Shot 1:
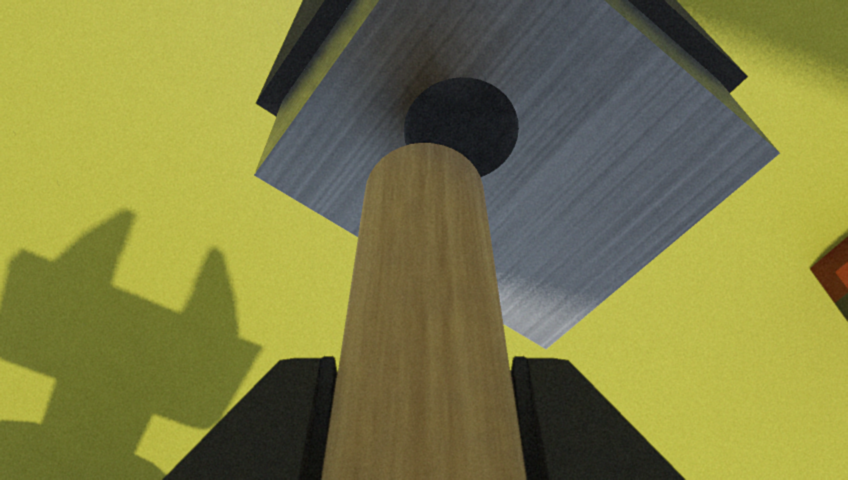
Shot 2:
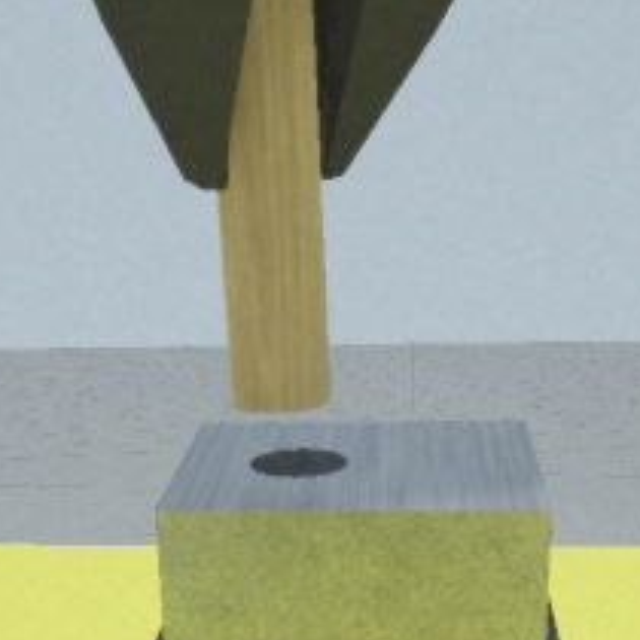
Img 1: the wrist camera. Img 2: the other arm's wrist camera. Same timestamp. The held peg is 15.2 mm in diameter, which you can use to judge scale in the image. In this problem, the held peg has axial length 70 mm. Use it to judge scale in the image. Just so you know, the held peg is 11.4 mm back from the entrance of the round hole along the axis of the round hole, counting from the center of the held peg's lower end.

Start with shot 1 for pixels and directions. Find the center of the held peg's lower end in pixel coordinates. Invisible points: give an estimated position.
(424, 197)

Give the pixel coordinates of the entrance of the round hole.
(461, 131)

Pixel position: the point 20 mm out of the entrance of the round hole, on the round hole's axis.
(468, 211)

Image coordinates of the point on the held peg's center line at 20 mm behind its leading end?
(424, 292)

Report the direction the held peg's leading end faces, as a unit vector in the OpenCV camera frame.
[0.00, -0.54, 0.84]

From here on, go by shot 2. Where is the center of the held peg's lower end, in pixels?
(282, 402)

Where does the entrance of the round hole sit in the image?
(299, 462)

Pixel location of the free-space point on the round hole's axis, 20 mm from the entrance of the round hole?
(295, 338)

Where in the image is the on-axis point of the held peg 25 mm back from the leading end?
(271, 234)

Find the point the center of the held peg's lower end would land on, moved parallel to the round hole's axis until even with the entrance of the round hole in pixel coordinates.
(284, 473)

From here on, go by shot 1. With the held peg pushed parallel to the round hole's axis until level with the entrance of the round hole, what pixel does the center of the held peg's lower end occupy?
(424, 154)

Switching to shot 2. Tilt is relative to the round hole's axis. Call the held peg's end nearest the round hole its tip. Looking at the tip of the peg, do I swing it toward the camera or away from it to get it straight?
Away

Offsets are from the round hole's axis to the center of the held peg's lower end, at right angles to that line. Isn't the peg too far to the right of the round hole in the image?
No

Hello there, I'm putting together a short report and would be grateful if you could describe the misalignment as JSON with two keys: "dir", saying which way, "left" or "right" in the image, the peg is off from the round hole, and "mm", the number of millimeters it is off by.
{"dir": "left", "mm": 2.4}

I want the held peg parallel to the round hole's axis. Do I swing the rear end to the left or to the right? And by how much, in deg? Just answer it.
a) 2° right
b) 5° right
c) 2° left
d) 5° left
a

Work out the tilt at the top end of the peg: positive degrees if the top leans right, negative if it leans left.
-2°

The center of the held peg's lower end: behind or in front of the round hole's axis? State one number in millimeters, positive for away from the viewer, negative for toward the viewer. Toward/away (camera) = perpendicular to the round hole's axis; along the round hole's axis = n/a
-5.6

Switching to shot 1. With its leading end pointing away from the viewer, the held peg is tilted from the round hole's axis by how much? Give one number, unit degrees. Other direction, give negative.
+3

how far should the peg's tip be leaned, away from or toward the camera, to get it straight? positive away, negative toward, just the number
-3°
